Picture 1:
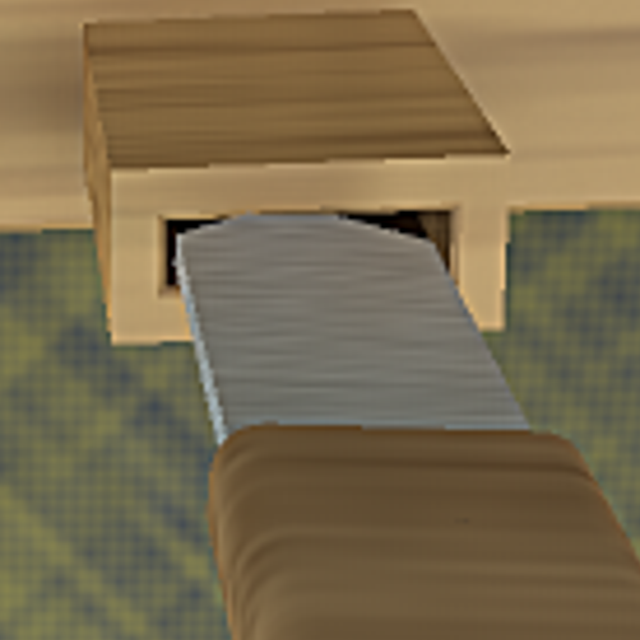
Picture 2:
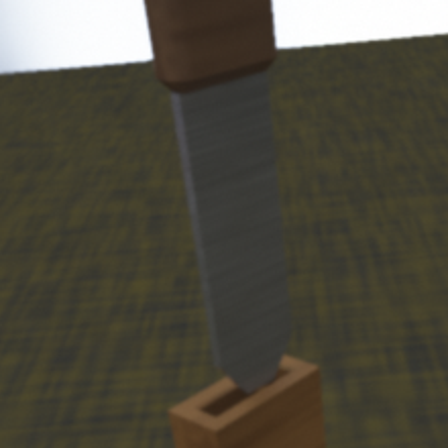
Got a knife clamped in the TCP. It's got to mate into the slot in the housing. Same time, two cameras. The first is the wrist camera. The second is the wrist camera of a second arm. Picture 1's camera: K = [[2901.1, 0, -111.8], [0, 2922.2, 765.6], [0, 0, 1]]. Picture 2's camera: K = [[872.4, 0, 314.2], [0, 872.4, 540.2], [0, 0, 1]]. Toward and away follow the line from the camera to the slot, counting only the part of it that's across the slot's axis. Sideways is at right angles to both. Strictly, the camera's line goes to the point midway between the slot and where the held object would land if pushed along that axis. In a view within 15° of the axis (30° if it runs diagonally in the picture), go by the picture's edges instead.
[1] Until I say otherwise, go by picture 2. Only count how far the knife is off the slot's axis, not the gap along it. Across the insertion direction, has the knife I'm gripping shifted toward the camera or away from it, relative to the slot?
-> It has shifted toward the camera.
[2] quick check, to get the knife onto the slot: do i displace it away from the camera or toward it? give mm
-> away from the camera, 0.9 mm
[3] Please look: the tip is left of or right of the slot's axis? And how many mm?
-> right, 2.6 mm
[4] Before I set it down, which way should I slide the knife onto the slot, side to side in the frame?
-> Left
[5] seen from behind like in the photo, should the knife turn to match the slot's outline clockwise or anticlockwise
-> anticlockwise
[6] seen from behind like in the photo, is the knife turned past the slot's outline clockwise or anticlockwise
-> clockwise
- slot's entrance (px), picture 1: (308, 251)
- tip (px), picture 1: (291, 221)
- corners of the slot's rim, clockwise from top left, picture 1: (164, 222), (453, 211), (450, 279), (165, 290)
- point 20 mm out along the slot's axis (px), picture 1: (340, 334)
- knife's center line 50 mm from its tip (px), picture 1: (381, 458)
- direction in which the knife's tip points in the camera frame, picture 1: [0.02, -0.44, 0.90]
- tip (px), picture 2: (259, 385)
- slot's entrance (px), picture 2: (245, 388)
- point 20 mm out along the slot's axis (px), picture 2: (232, 291)
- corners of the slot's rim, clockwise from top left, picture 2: (197, 407), (272, 363), (291, 369), (216, 415)
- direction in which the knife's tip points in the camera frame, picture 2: [0.07, 0.78, 0.63]
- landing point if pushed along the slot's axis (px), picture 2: (259, 388)
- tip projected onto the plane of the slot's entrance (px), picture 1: (290, 219)
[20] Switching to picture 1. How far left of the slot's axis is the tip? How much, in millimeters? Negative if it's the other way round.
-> +0.4
